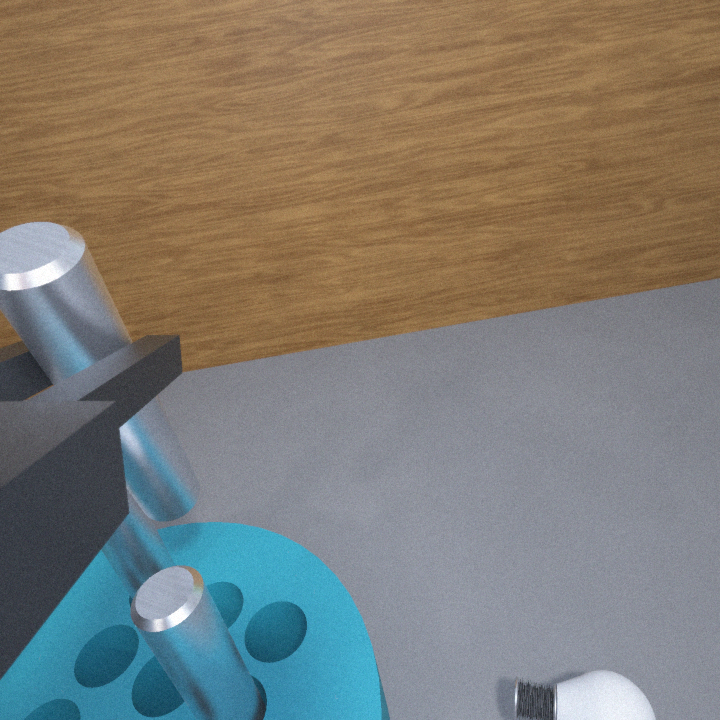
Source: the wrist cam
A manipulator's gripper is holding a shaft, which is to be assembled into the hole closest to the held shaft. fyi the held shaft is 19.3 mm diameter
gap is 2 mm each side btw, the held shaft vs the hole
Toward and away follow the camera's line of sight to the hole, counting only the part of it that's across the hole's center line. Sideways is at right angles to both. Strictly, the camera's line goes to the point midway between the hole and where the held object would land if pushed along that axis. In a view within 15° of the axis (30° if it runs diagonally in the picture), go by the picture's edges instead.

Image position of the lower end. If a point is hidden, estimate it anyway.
[171, 496]

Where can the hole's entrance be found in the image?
[213, 608]

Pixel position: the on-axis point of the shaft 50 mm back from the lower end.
[121, 410]

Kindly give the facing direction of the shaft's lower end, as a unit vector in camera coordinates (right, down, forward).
[-0.01, 0.64, 0.77]

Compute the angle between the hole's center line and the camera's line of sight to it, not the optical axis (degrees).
39°

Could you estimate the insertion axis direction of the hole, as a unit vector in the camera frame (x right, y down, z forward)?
[0.15, 0.83, 0.54]

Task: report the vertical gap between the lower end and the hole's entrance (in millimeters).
58.3 mm

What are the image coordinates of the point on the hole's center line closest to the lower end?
[161, 504]

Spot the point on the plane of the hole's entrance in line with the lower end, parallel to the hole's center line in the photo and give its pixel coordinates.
[222, 600]

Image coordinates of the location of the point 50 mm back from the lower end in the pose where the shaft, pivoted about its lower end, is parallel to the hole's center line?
[112, 373]

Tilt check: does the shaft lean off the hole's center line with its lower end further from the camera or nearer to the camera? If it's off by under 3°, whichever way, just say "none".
Further

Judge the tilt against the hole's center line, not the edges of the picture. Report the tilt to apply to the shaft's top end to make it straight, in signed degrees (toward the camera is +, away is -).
-19°

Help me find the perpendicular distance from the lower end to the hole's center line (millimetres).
4.0 mm
